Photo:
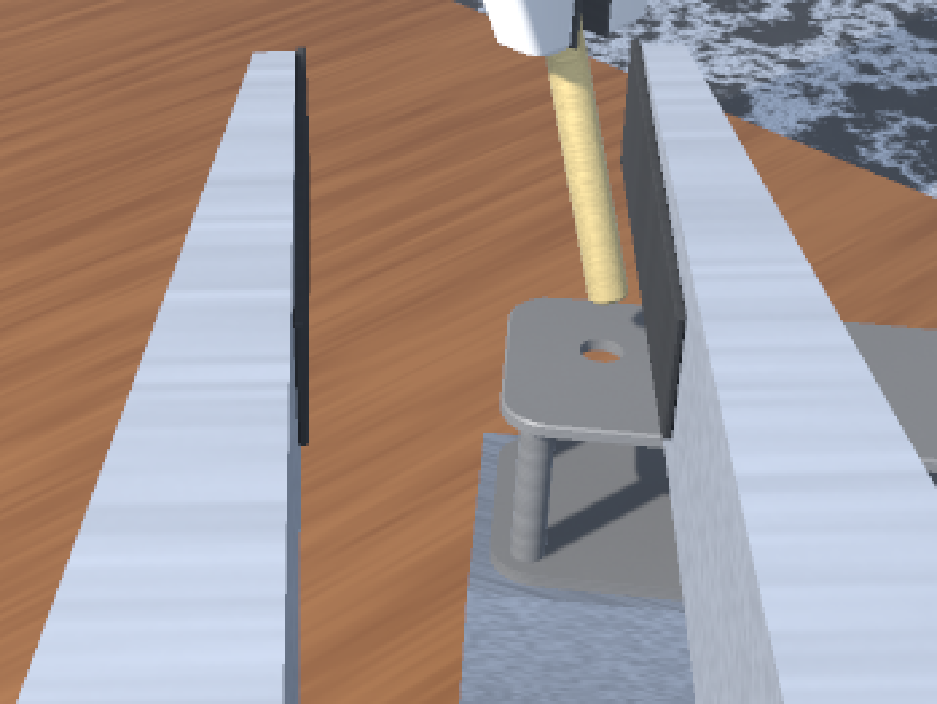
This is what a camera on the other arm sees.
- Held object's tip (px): [609, 299]
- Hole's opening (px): [601, 350]
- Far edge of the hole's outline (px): [602, 339]
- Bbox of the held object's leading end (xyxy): [593, 293, 625, 304]
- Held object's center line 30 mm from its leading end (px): [574, 100]
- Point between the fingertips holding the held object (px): [570, 34]
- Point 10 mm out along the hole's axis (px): [607, 290]
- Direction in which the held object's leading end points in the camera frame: [0.19, 0.96, 0.22]
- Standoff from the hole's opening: 0.0076 m
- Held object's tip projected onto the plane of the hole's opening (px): [604, 344]
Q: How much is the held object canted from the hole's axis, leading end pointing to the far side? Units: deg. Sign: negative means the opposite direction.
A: -11
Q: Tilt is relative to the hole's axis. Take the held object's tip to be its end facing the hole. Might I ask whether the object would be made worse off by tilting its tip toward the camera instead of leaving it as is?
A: Yes
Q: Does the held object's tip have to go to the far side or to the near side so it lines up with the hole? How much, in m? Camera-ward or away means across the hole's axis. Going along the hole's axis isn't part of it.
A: Near side, 0.0019 m
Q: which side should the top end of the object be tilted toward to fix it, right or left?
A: right
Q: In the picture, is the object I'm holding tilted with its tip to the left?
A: No
